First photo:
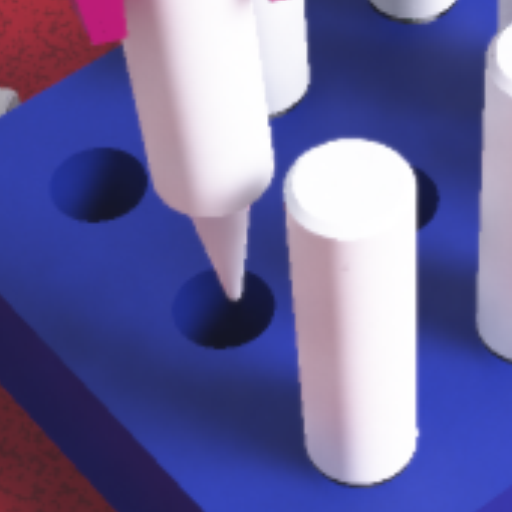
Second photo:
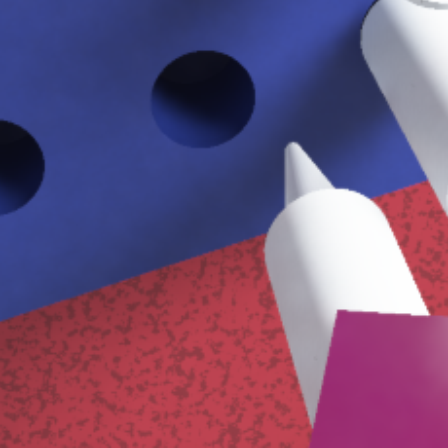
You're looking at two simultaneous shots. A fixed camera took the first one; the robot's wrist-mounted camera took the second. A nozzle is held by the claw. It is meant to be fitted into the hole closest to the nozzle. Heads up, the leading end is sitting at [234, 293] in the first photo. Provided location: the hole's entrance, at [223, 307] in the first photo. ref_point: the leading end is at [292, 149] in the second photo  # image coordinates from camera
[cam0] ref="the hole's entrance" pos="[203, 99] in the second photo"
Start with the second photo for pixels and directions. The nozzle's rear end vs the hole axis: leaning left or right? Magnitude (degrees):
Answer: 0 deg

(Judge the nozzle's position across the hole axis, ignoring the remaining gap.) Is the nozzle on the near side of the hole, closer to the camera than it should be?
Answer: No

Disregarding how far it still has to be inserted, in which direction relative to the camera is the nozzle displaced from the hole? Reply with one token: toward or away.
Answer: away

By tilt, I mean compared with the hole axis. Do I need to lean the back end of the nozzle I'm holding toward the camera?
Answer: Yes.

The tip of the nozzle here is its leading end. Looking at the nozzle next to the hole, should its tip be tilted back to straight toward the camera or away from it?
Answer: Its tip should be tilted back away from the camera.

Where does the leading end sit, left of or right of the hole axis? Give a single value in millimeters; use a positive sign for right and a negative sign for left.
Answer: 8.3

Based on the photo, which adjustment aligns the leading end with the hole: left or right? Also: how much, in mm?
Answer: Left, 8.3 mm
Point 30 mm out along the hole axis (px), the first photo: [200, 136]
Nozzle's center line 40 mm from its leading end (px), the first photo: [190, 44]
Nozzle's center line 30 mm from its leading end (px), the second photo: [344, 292]
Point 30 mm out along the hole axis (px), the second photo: [230, 215]
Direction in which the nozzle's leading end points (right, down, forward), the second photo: [-0.18, -0.29, 0.94]
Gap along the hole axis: 13.2 mm
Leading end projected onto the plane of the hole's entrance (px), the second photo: [276, 103]
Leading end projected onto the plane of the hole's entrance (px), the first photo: [243, 363]
